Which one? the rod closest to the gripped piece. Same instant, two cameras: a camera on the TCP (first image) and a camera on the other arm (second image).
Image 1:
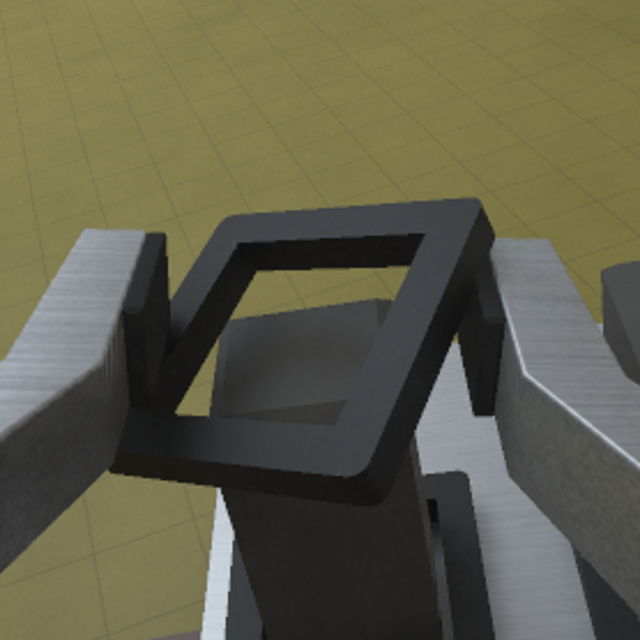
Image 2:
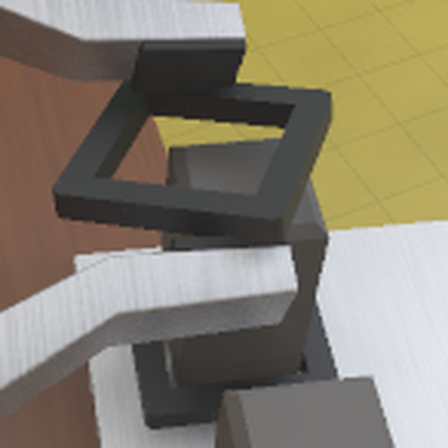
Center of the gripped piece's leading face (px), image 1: [300, 352]
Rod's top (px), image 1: [301, 354]
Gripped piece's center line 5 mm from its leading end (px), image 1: [280, 322]
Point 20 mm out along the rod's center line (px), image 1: [269, 215]
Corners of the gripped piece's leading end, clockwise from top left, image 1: [242, 243], [500, 229], [384, 511], [102, 473]
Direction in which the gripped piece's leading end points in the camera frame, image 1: [0.44, 0.69, 0.57]
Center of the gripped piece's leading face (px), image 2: [199, 165]
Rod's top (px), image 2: [248, 183]
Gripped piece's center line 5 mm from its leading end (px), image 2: [197, 139]
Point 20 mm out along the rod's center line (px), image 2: [261, 100]
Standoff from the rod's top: 7 mm
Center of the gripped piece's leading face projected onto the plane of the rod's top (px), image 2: [196, 193]
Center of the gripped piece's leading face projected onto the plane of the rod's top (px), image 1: [311, 401]
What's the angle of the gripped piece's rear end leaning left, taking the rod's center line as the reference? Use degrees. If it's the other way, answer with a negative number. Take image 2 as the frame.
10
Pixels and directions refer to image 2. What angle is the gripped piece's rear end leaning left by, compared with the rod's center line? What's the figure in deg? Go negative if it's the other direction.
10
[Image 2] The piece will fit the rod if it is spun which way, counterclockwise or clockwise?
counterclockwise
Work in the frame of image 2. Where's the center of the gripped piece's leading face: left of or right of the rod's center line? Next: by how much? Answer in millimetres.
Left, 8 mm
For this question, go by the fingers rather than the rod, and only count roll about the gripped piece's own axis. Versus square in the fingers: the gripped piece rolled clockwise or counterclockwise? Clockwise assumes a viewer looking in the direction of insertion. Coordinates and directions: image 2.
Clockwise
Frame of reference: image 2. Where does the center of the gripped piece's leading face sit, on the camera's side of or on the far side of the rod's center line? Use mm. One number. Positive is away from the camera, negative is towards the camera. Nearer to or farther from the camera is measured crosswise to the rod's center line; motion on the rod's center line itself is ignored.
-4
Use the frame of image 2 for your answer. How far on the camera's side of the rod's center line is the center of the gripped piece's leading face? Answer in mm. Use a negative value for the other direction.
4
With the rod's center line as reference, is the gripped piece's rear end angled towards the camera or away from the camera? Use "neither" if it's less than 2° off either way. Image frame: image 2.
Away
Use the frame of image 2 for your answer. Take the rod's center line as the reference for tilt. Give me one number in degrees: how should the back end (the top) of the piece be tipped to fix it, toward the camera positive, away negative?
+13°
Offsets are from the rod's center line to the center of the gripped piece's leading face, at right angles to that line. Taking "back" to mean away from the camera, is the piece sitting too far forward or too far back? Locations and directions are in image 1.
too far forward
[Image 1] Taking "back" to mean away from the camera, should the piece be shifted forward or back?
back
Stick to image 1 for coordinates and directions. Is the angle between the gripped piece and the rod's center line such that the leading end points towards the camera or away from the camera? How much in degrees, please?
Away, 4°
